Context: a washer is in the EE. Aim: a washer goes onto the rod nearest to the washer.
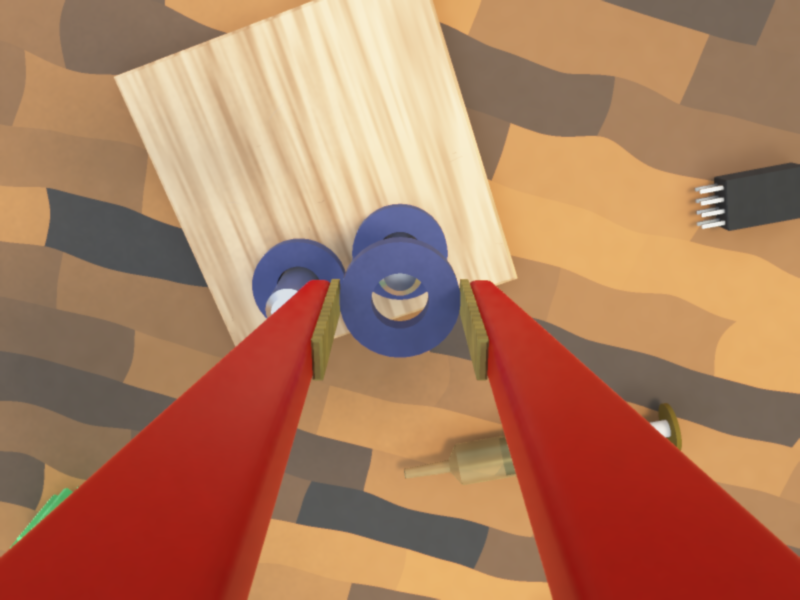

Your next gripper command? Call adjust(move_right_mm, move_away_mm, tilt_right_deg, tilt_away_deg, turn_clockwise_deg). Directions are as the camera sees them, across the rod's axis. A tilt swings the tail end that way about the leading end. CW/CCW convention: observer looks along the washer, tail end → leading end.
adjust(0.0, 0.0, 0, 0, 0)
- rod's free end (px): [400, 275]
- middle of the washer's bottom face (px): [400, 294]
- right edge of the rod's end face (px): [416, 275]
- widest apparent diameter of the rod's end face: 33 px
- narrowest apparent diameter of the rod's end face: 32 px
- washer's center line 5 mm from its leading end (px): [400, 300]
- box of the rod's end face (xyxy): [383, 259, 416, 291]
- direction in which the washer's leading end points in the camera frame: [0.00, -0.31, 0.95]
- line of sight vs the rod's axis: 16 degrees
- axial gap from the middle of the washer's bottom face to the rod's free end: 17 mm
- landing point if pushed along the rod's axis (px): [400, 275]
